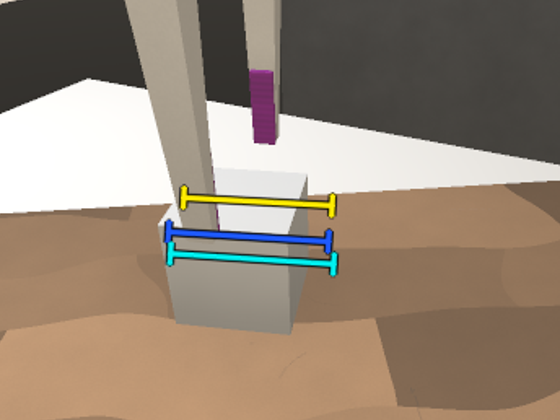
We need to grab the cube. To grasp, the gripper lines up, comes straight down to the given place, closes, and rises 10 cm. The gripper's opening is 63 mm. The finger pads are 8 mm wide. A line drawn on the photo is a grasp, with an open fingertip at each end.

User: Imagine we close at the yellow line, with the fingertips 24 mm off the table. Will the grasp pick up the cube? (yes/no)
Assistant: no
